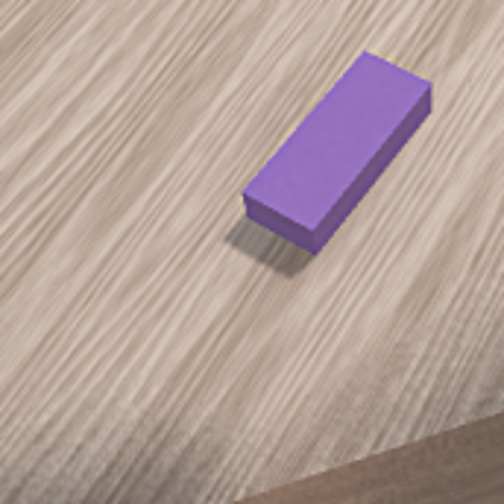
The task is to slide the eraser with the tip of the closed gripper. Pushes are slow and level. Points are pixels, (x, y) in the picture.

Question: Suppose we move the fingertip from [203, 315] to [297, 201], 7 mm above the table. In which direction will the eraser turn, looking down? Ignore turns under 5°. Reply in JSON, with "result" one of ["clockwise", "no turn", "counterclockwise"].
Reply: {"result": "no turn"}
